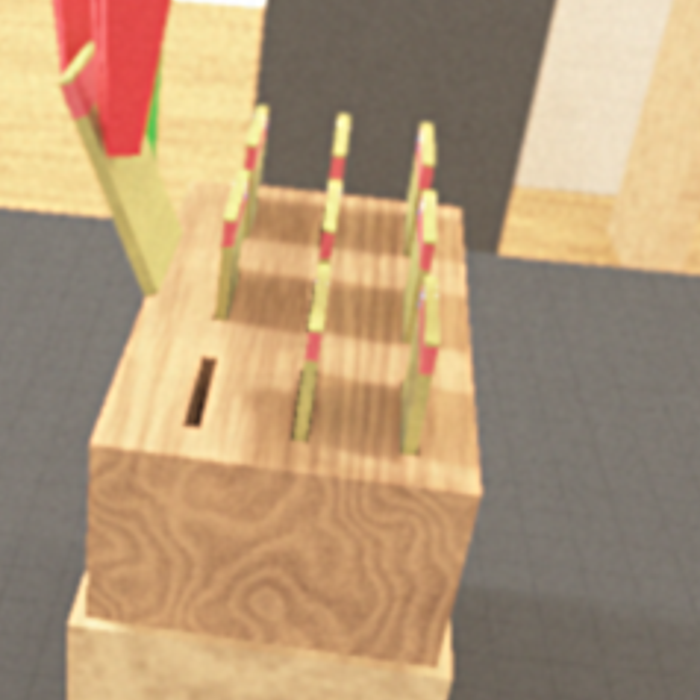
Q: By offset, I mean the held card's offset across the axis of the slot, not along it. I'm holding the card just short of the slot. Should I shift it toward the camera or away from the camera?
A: I should shift it away from the camera.

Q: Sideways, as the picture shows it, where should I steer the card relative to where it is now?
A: Further right

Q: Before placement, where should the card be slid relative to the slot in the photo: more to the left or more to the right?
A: It should be slid more to the right.

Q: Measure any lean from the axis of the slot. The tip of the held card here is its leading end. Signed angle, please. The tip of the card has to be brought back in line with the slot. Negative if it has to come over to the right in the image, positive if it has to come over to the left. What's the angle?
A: 25°

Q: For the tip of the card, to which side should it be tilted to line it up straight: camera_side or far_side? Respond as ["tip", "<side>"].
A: ["tip", "far_side"]
